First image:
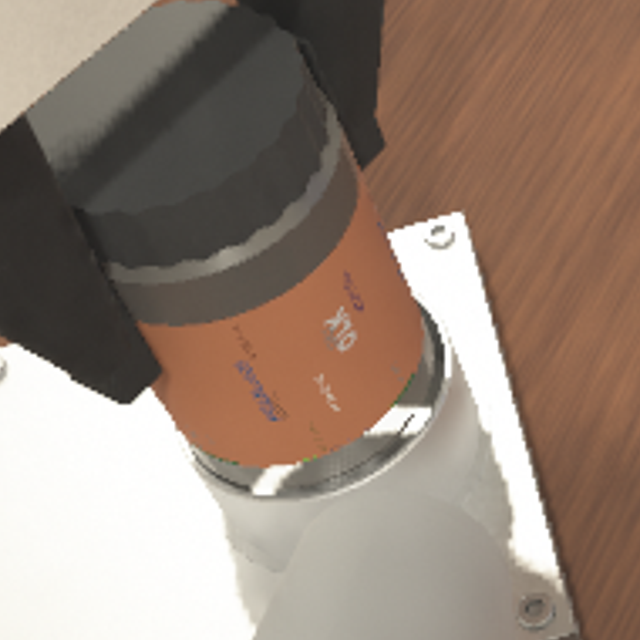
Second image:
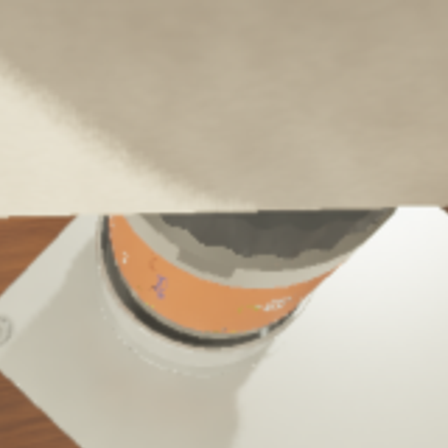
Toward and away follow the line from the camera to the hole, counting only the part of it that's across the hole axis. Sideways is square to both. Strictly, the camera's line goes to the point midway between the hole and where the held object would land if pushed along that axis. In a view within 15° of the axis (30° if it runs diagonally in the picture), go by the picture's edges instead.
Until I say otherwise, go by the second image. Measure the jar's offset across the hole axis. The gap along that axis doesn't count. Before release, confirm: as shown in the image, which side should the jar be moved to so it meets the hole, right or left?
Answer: Left
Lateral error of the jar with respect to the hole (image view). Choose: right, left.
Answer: Right
